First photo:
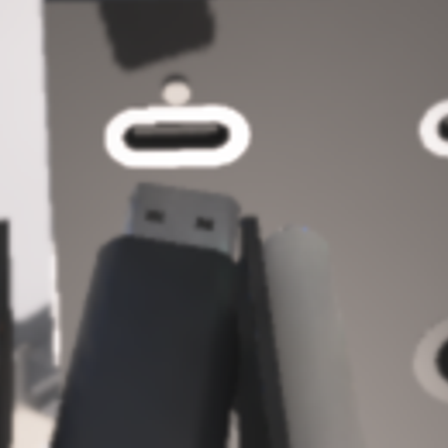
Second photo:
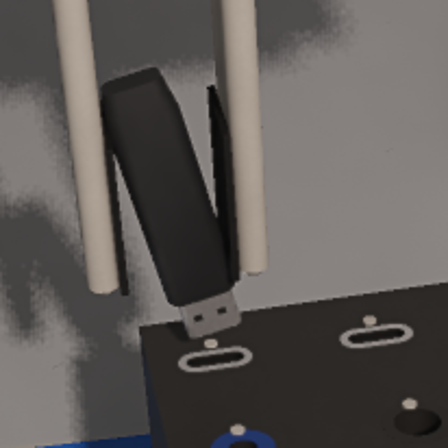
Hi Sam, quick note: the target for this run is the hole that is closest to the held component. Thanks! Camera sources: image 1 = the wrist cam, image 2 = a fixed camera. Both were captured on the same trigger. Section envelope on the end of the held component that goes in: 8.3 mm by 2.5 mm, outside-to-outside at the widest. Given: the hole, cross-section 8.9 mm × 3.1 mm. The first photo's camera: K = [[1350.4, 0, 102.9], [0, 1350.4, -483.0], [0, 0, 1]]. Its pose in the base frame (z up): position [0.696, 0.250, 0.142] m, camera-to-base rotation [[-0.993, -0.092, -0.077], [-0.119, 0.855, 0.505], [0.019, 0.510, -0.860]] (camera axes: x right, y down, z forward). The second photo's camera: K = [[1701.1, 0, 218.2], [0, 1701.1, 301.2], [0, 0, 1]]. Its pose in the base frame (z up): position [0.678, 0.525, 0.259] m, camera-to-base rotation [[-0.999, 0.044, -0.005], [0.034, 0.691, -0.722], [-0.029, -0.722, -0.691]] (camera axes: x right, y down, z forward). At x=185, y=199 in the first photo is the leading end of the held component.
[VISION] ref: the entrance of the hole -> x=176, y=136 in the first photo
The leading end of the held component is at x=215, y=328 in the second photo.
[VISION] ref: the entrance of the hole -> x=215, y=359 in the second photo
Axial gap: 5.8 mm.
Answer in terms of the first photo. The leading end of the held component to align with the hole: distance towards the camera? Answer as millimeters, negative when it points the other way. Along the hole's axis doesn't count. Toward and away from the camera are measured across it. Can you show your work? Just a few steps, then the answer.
The first photo: leading end at x=185, y=199, hole at x=176, y=136
The second photo: leading end at x=215, y=328, hole at x=215, y=359
Let g be the gap along the axis, d the offset away from the first photo's camera, and s the offset to the right in the first photo
s ≈ 0.2 mm
In the first photo it looks 4.4 mm out along the axis: 0.67 g + 0.74 d = 4.4
In the second photo it looks 4.6 mm out along the axis: 0.84 g - 0.53 d + 0.1 s = 4.6
Solving: g = 5.9 mm, d = 0.6 mm
=> 0.6
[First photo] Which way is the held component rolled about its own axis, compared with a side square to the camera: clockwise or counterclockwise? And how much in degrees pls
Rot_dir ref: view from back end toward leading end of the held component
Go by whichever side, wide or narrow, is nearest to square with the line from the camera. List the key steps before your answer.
Across its leading end, its midline runs from x=132, y=191 to x=240, y=207
Square to the camera, that would run from x=132, y=185 to x=239, y=213
So it's rolled about 7° counterclockwise
=> Counterclockwise, 7 degrees
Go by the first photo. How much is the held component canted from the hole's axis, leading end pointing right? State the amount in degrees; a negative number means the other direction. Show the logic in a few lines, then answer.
Leading end at x=185, y=199
10 mm back along its center line: x=165, y=310
If it were straight, that would be at x=196, y=313
The difference has a component of 30.9 px left
At about 14.68 px/mm, that's 30.9 / 14.68 = 2.1 mm
Its back end leans asin(2.1 / 10) = 12° that way, so its leading end points right
=> 12
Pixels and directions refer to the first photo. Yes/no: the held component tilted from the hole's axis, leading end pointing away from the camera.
Yes
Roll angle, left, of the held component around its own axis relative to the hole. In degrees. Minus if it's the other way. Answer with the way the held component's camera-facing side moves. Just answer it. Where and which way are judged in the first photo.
-1
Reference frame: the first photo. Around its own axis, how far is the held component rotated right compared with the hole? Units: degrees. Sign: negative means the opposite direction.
1
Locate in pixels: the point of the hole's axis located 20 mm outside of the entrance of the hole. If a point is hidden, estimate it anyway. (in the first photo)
x=197, y=362
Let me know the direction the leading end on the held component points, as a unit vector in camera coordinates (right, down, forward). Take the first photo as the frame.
[0.20, -0.28, 0.94]
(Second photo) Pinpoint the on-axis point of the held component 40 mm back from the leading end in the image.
x=134, y=92
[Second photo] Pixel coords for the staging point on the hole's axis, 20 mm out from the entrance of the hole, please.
x=205, y=243
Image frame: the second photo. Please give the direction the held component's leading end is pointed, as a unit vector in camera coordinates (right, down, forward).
[0.28, 0.82, 0.51]
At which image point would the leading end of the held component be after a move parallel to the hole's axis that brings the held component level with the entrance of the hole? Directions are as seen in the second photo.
x=218, y=361
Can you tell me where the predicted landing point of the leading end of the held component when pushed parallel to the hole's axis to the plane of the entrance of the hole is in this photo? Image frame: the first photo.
x=180, y=142
